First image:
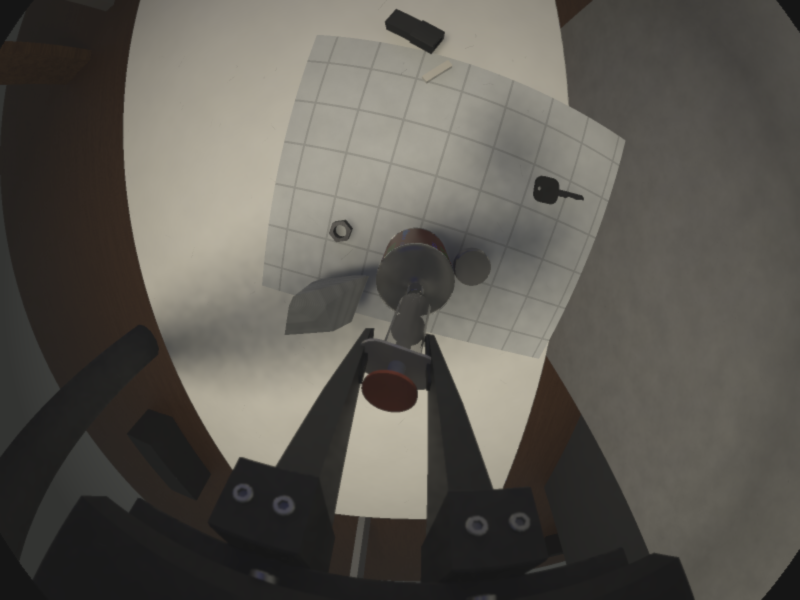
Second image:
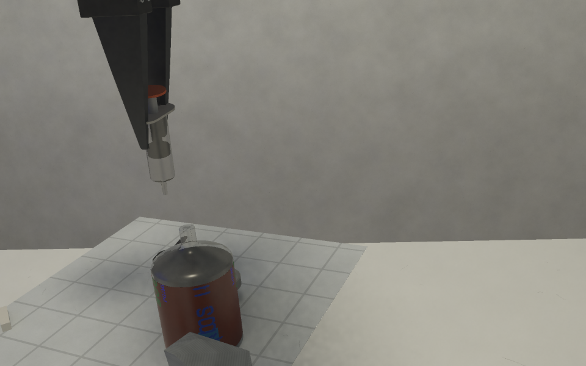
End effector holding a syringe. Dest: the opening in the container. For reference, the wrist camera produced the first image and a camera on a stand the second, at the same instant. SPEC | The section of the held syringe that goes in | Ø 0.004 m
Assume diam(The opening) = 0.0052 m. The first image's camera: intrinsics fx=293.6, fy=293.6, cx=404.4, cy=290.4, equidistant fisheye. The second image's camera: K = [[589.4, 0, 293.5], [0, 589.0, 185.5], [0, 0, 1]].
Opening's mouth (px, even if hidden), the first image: (415, 297)
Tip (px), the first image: (417, 295)
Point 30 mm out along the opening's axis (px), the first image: (414, 317)
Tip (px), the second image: (165, 194)
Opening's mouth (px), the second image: (186, 227)
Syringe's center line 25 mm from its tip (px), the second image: (160, 162)
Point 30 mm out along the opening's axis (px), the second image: (180, 188)
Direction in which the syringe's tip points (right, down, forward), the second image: [0.02, 0.86, 0.50]
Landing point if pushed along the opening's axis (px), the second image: (170, 226)
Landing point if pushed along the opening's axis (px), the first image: (417, 279)
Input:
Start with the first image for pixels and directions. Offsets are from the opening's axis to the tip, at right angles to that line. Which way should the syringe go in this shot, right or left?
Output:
It should go left.
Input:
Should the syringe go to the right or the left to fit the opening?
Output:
It should go to the left.
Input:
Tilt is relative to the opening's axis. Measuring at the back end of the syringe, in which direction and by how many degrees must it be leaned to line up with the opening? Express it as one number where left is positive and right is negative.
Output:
-8°
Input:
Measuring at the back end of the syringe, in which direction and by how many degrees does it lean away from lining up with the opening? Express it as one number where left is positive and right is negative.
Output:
+8°
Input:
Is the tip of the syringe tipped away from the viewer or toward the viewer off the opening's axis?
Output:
Toward
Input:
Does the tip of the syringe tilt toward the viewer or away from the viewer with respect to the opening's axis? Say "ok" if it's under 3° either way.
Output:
Toward
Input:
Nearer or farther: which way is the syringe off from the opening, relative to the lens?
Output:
Nearer
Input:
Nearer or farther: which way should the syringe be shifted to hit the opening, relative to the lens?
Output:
Farther
